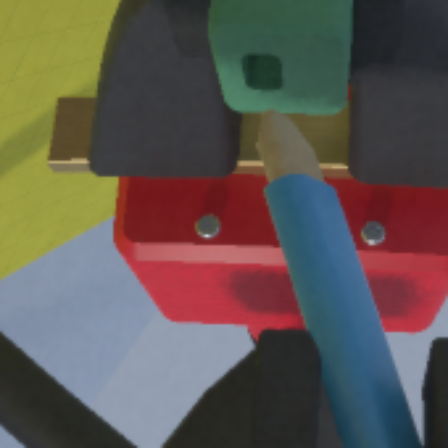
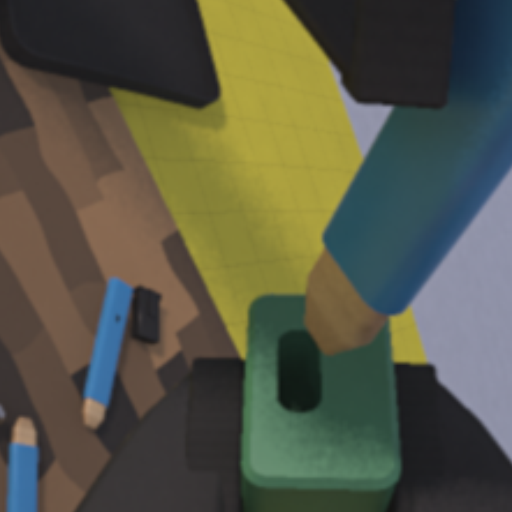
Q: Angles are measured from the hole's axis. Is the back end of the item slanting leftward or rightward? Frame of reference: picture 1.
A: It slants rightward.
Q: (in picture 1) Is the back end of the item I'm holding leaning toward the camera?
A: Yes.
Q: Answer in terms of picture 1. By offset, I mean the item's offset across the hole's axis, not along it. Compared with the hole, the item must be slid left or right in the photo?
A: Left
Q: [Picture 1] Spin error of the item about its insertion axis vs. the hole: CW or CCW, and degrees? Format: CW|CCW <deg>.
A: CCW 30
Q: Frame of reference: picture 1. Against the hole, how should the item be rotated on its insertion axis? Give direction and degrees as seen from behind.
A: Clockwise 30°
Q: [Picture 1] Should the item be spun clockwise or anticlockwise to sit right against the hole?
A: clockwise
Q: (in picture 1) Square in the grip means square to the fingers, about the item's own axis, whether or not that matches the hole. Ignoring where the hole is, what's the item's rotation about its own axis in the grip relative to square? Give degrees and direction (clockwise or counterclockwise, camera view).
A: 31° counterclockwise
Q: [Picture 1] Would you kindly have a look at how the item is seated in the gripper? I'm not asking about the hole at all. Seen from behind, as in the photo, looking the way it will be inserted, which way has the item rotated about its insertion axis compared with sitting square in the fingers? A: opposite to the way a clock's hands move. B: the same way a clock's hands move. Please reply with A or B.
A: A
